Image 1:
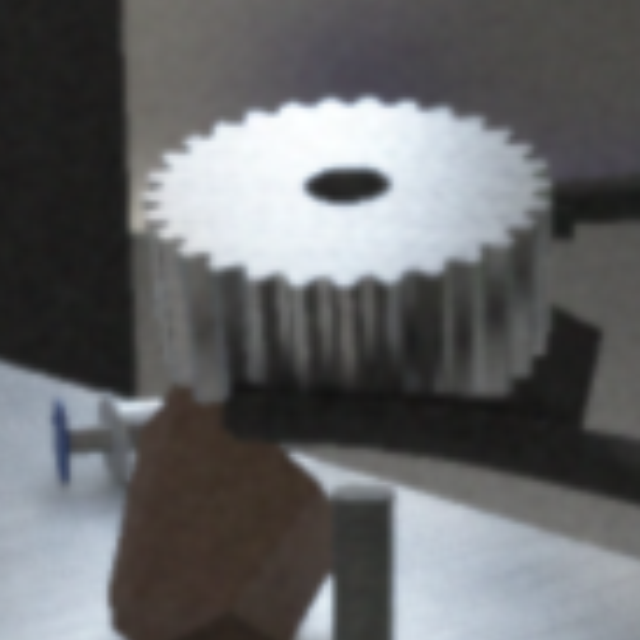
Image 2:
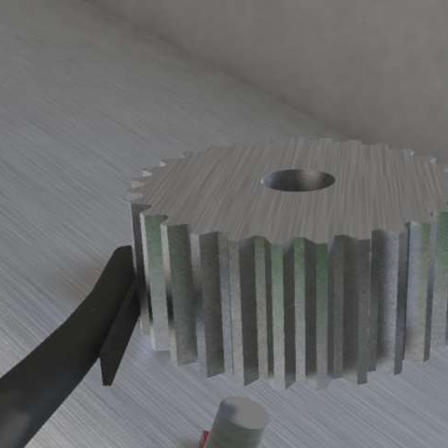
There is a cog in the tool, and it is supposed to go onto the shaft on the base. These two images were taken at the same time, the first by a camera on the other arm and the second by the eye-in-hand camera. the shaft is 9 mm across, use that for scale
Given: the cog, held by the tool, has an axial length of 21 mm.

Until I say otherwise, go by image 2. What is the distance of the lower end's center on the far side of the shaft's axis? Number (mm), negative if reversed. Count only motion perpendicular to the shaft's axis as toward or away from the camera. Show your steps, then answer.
Image 2: lower end at (299, 302), shaft at (244, 412)
Image 1: lower end at (354, 330), shaft at (363, 491)
Let g be the gap along the axis, d the offset away from image 2's camera, and s the offset to the right in image 2
s ≈ 2.1 mm
In image 2 it looks 19.5 mm out along the axis: 0.84 g + 0.54 d = 19.5
In image 1 it looks -1.2 mm across the axis (right is positive): -0.95 d + 0.32 s = -1.2
Solving: g = 21.9 mm, d = 2.0 mm
Final answer: +2.0

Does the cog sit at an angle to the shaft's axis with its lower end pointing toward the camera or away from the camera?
Away
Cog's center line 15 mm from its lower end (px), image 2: (298, 217)
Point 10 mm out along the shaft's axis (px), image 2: (263, 363)
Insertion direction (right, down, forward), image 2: [-0.33, 0.89, 0.32]
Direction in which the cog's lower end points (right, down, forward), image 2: [0.01, 0.93, 0.36]
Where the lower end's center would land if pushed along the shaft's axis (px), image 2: (258, 410)
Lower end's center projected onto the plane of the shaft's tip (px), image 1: (354, 486)

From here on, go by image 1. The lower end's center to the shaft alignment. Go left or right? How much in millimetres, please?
1.2 mm right

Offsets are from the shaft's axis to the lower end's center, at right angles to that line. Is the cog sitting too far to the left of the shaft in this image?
Yes

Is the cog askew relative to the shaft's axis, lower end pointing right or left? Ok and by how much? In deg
2 deg right
